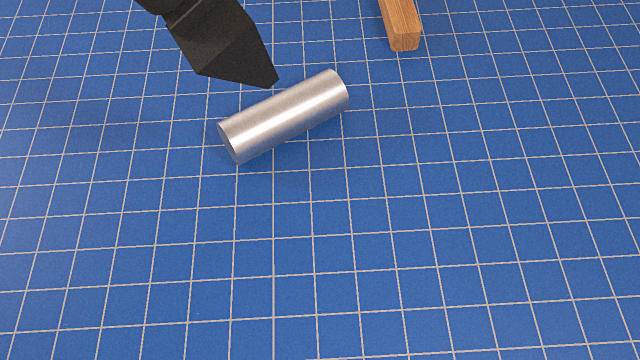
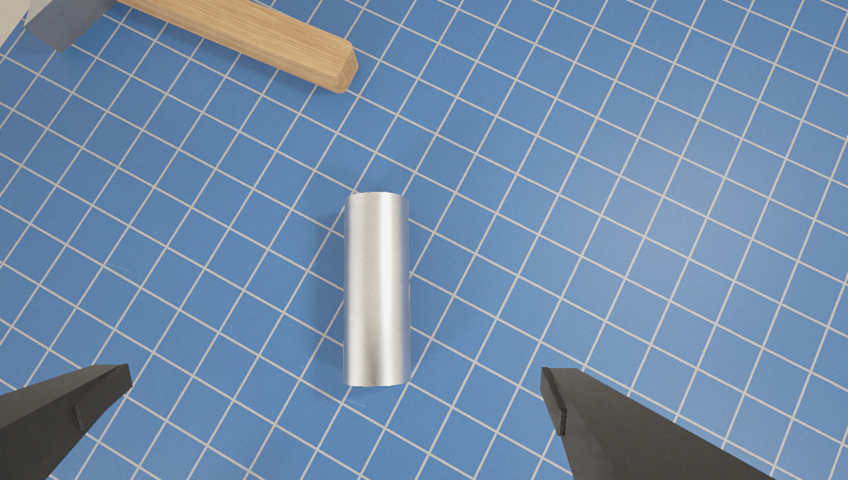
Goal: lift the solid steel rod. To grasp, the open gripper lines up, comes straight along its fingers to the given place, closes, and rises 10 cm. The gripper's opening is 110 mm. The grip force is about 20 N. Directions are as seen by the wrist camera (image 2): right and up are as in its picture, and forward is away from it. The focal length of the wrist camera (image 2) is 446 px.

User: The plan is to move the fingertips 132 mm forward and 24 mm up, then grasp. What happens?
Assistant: It's held firmly, and lifts cleanly.
